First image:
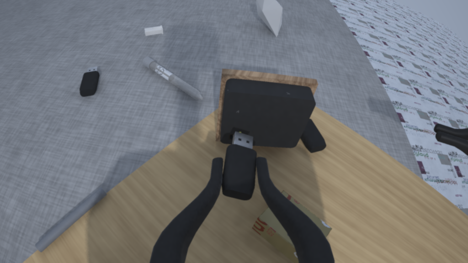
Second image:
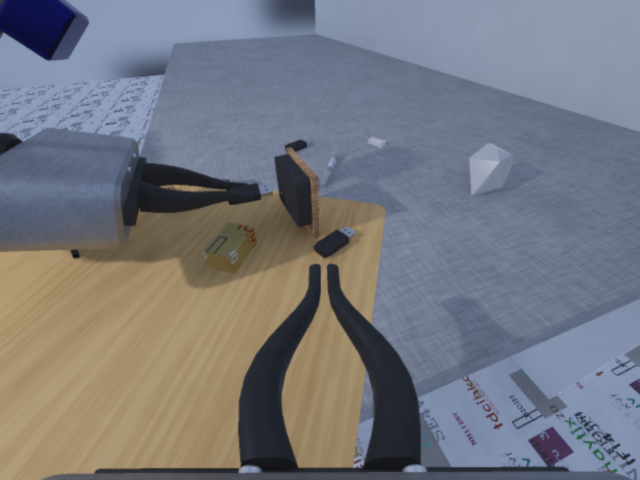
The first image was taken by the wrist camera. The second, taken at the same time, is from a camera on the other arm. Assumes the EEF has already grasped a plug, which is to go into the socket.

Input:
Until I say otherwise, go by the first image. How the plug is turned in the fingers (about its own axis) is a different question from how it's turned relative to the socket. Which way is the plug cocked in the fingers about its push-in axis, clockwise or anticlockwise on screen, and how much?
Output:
clockwise, 19.8°
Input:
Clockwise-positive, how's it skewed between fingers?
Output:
+19.8°
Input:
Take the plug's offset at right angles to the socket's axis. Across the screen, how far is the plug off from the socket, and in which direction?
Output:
3 mm to the right
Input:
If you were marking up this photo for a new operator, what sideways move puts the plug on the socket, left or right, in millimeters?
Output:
Left, 3 mm
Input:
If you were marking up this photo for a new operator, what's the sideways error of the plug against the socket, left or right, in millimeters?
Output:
Right, 3 mm
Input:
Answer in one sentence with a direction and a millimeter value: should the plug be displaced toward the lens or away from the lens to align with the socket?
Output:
It should be displaced 14 mm away from the lens.
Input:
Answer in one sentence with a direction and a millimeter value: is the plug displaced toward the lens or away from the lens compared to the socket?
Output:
It is displaced 14 mm toward the lens.
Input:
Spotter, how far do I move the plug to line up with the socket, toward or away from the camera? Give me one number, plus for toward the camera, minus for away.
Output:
-14 mm
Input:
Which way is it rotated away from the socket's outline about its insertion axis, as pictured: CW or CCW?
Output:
CW
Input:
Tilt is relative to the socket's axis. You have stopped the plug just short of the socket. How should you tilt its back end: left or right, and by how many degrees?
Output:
Right, 5.9°
